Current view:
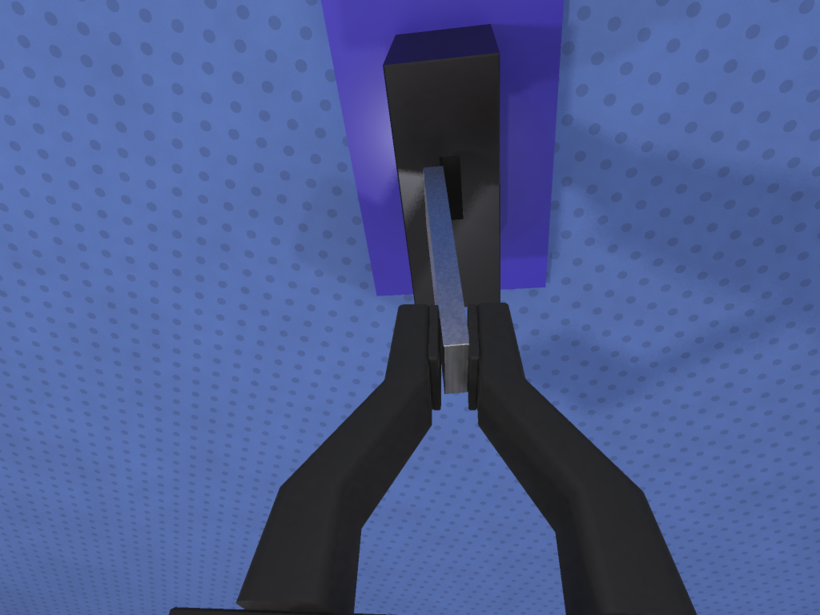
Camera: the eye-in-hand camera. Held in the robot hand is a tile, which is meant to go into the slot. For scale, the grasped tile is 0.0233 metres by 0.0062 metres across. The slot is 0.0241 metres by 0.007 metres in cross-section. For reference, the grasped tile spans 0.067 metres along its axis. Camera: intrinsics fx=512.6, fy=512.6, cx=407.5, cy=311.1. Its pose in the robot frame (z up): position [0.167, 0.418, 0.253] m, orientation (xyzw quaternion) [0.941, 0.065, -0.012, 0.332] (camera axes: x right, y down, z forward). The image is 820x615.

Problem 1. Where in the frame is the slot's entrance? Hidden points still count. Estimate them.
[451, 189]

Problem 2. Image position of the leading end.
[434, 195]

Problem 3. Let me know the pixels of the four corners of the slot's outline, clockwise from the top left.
[439, 157], [459, 155], [463, 219], [444, 220]

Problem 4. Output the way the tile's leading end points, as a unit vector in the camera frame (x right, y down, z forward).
[-0.05, -0.79, 0.61]

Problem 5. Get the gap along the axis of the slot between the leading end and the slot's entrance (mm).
12.0

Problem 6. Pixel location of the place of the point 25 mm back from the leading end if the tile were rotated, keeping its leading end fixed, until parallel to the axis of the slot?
[431, 234]

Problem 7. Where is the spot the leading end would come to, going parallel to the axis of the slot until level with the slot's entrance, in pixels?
[435, 180]

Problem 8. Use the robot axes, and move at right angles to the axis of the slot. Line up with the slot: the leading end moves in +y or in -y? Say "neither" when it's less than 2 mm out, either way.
-y

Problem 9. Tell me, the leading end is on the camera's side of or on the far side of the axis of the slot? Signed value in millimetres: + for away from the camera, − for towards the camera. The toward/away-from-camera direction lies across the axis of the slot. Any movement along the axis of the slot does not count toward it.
-3.3

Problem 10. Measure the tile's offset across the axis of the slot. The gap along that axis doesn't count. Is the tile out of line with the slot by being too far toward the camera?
Yes

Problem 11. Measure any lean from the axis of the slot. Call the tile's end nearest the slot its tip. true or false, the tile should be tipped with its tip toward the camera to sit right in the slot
false

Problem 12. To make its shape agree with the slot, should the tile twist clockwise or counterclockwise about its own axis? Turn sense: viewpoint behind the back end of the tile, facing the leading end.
Counterclockwise

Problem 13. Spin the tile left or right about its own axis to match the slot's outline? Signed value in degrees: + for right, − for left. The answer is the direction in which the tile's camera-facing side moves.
-3

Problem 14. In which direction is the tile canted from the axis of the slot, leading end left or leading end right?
Left

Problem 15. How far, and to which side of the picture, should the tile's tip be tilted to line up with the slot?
6° to the right

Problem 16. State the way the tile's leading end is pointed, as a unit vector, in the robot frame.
[-0.14, 0.22, -0.96]

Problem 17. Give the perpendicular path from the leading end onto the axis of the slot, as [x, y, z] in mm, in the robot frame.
[6.3, -2.5, 0.0]

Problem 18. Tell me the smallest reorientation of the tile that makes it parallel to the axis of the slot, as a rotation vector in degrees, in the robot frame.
[-13, -8, 0]
